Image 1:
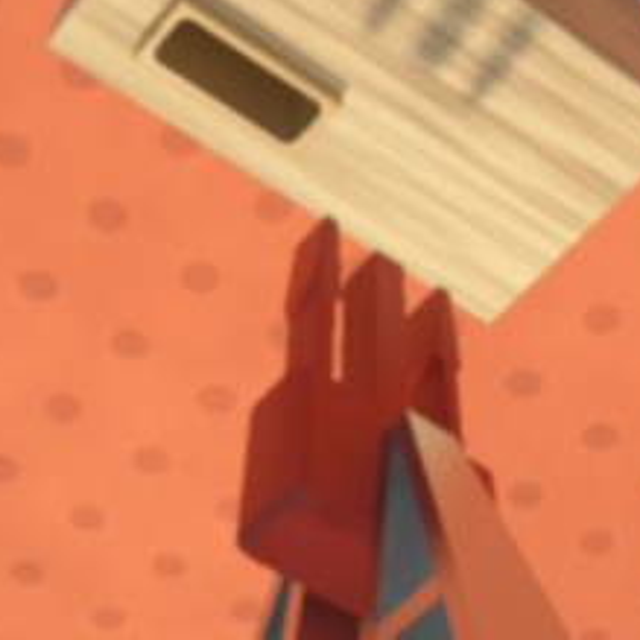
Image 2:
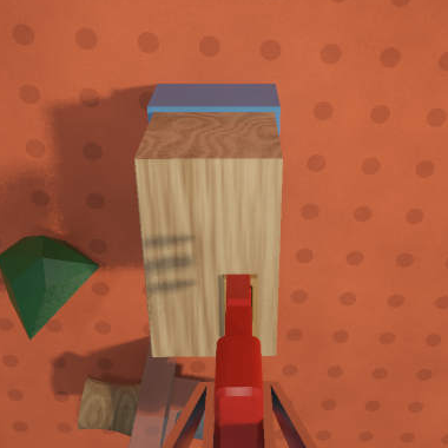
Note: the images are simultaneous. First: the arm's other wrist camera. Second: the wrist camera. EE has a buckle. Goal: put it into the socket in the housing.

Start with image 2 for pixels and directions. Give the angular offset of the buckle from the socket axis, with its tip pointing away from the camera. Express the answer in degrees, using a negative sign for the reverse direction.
0

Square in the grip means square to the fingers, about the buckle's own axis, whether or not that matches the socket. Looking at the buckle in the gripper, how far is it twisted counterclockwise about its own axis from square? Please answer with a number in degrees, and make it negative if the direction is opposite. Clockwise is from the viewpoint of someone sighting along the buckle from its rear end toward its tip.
0

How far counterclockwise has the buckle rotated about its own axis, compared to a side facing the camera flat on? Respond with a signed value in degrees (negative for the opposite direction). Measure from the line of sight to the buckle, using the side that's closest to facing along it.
0

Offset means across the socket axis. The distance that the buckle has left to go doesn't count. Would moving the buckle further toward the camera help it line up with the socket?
No

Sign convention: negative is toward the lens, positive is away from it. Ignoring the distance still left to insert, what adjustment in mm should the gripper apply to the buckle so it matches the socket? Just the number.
18.3
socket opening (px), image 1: (238, 82)
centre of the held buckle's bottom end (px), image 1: (373, 271)
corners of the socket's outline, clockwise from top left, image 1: (183, 12), (327, 107), (290, 148), (147, 56)
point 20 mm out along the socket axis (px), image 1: (218, 191)
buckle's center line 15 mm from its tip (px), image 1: (373, 380)
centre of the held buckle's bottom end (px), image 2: (238, 302)
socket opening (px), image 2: (240, 312)
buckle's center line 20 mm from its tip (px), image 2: (238, 367)
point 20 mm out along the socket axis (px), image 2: (240, 366)
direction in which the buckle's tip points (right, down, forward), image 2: [-0.02, -0.42, 0.91]
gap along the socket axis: 18.3 mm
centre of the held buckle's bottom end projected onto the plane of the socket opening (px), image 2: (238, 256)
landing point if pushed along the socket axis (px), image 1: (373, 165)
